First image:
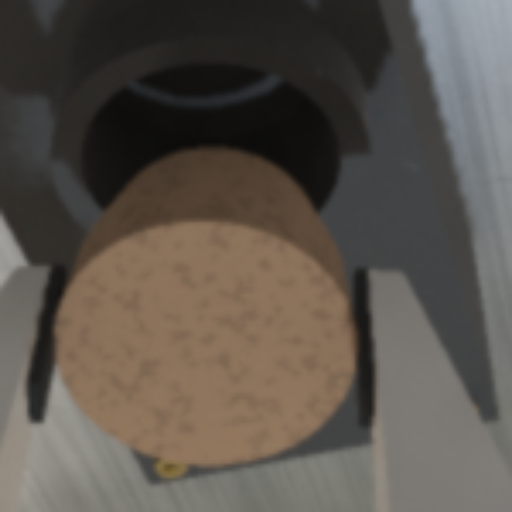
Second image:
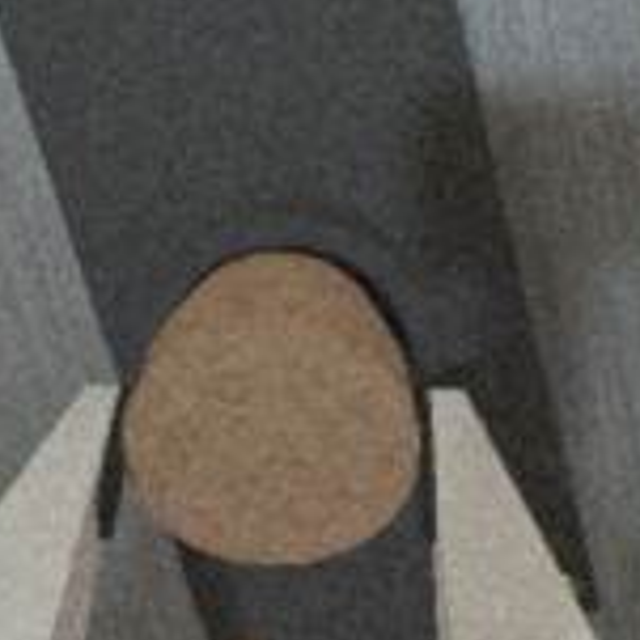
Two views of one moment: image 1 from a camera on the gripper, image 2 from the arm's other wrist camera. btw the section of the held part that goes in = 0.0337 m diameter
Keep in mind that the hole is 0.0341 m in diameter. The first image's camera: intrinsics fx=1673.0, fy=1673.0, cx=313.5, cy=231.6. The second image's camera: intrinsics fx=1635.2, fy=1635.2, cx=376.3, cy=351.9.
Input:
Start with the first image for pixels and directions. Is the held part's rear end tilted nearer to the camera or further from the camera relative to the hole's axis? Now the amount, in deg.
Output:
12 deg nearer
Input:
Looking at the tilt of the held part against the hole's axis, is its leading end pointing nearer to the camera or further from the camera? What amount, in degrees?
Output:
12 deg further
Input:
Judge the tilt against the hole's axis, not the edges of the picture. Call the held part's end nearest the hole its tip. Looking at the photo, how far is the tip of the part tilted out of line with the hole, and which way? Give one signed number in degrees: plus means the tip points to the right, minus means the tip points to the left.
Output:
2°
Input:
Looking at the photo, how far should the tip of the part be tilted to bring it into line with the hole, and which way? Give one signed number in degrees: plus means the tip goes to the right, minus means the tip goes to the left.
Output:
-2°
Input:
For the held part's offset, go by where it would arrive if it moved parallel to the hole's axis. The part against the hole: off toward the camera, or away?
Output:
away
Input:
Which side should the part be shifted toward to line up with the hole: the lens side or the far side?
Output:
the lens side
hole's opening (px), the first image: x=211, y=164
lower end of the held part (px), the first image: x=214, y=237
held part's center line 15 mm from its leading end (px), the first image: x=209, y=304
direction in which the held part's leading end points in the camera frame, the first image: [-0.01, -0.54, 0.84]
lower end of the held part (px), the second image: x=279, y=341
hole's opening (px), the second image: x=286, y=362
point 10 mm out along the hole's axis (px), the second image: x=281, y=389
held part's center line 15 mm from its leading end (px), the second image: x=274, y=406
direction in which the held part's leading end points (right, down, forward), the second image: [-0.01, -0.54, 0.84]
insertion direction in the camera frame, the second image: [0.02, -0.35, 0.93]
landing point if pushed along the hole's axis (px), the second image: x=283, y=322
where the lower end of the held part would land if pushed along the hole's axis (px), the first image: x=215, y=196
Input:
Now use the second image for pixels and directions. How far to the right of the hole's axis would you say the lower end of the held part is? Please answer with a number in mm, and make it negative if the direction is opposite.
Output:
-1.5
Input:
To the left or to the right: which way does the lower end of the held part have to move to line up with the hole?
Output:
right
